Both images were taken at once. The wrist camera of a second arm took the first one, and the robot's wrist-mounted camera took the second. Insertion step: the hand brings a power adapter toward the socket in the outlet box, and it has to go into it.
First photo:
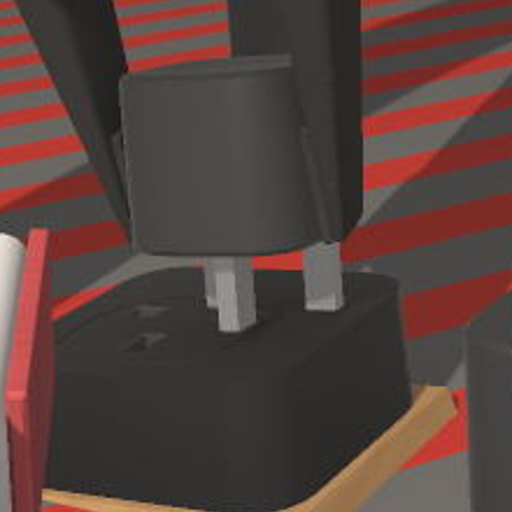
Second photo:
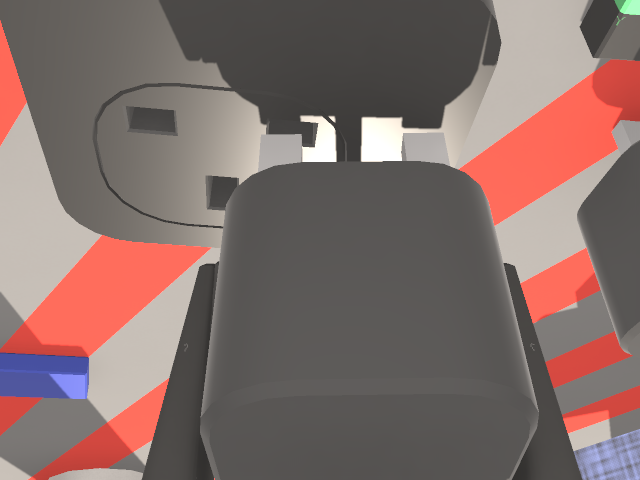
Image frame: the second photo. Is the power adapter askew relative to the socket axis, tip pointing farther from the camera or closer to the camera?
Farther
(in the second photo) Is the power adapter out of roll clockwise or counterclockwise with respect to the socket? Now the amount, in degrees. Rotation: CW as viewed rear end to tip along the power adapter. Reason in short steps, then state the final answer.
Across its tip, its midline runs from (266, 185) to (434, 183)
Matched to the socket, that would run from (266, 178) to (433, 191)
So it's rolled about 7° counterclockwise
Final answer: Counterclockwise, 7 degrees
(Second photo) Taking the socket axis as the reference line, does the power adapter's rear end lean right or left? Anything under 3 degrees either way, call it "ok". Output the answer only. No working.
ok
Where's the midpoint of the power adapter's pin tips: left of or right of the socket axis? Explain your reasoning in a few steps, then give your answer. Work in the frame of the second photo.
Tip at (350, 184), socket at (222, 166)
Gap along the axis ≈ 2.9 mm
Pushed straight in, it lands at (350, 171)
Its miss has a component of 128.4 px right
Scale that way ≈ 5.91 px/mm
Offset = 128.4 / 5.91 = 21.7 mm
Final answer: Right
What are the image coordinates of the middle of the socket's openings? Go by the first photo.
(162, 329)
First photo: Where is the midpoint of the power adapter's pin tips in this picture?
(254, 319)
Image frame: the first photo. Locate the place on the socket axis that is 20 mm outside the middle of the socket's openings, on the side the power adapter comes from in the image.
(147, 235)
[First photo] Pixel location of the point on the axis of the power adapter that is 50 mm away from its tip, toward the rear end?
(235, 63)
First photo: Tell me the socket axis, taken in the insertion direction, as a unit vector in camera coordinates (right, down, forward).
[0.15, 0.95, 0.27]
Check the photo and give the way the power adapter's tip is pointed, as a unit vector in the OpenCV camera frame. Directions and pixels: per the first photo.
[0.08, 0.98, 0.18]
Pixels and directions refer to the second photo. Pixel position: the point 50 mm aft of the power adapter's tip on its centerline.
(365, 478)
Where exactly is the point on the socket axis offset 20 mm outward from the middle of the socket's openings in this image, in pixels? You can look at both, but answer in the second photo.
(209, 266)
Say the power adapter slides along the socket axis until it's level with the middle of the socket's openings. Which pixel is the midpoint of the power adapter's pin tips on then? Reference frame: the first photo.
(256, 332)
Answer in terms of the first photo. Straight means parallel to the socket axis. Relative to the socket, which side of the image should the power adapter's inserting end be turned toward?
Right
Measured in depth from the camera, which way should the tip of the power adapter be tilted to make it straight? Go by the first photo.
Away from the camera
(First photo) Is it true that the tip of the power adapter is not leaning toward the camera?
No
